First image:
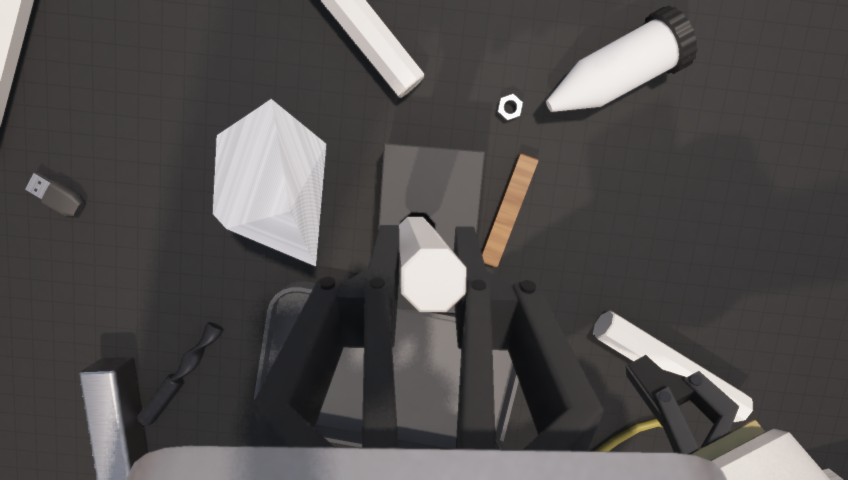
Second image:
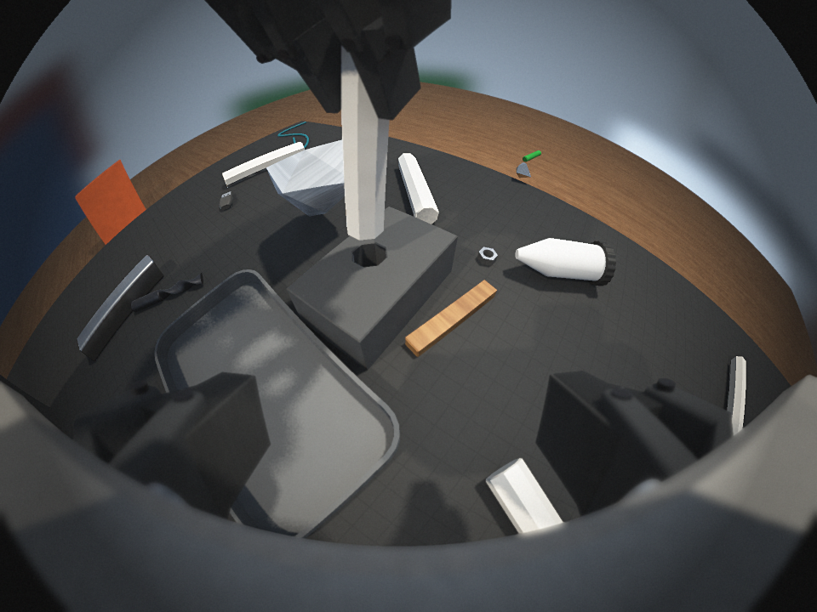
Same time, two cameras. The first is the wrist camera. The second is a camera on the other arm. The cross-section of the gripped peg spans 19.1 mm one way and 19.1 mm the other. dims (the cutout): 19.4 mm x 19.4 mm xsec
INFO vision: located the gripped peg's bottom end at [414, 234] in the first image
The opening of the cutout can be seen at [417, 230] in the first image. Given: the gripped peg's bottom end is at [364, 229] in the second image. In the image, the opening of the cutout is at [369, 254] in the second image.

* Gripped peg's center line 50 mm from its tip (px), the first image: [420, 249]
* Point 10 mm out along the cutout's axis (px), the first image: [417, 232]
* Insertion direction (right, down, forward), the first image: [-0.01, -0.17, 0.99]
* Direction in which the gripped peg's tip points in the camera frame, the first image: [-0.07, -0.13, 0.99]
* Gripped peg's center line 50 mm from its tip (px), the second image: [364, 143]
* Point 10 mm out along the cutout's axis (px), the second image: [367, 241]
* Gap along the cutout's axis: 17.9 mm
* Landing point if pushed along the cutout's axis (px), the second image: [367, 253]
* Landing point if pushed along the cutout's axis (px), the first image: [415, 229]

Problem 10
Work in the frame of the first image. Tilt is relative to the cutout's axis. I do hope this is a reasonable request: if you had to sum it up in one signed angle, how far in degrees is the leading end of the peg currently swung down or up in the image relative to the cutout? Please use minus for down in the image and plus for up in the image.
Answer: -2°

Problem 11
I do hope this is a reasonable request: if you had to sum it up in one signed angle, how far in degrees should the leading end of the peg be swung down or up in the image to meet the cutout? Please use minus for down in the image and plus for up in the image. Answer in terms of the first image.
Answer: +2°

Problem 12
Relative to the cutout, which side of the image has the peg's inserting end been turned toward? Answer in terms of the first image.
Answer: Left

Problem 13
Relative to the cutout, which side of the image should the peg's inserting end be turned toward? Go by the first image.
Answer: Right
